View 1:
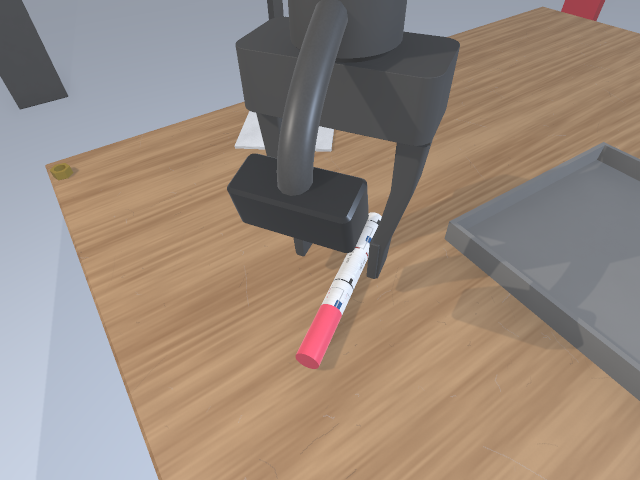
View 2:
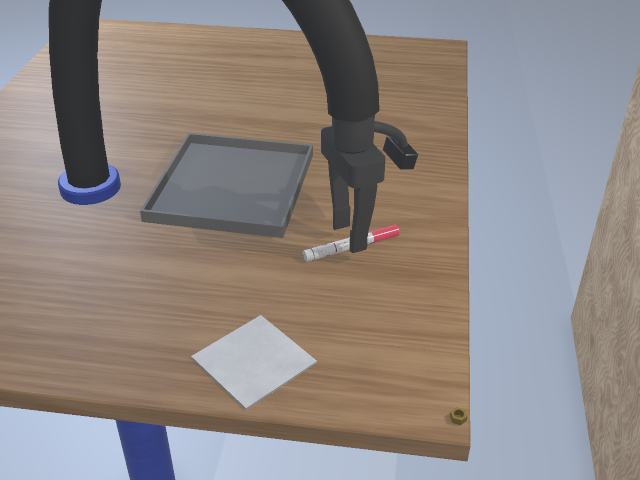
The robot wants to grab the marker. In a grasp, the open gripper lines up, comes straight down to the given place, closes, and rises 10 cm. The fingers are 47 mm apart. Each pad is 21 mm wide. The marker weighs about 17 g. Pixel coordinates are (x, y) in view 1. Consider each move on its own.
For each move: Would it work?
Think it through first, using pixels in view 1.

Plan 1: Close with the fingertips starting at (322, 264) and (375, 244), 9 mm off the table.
Way in: a finger hits the marker at (369, 229).
Answer: No.

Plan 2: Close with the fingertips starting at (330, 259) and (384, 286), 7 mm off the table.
Way in: clear.
The fingers overlap it by 9 mm from their tips.
Width at the pads: 19 mm
Once gripped, the pads press on it head-on.
Weight: about 17 g
Center of mass: (345, 280), 12 mm horizontally from the middle of where it's gripped
The pads can hold that.
Answer: Yes.

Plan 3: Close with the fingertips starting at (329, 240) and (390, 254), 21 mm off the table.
Way in: clear.
Between the pads: nothing. They close 5 mm short of it.
Answer: No.

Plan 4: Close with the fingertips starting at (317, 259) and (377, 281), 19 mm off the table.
Way in: clear.
Between the pads: nothing. They close 3 mm short of it.
Answer: No.

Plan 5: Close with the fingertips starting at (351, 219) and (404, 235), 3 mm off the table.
Way in: clear.
The fingers overlap it by 13 mm from their tips.
Width at the pads: 15 mm
Once gripped, the pads press on it head-on.
Weight: about 17 g
Center of mass: (345, 280), 66 mm horizontally from the middle of where it's gripped
The pads can hold that.
Answer: Yes.

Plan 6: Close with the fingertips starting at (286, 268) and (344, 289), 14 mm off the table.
Way in: a finger hits the marker at (339, 300).
Answer: No.
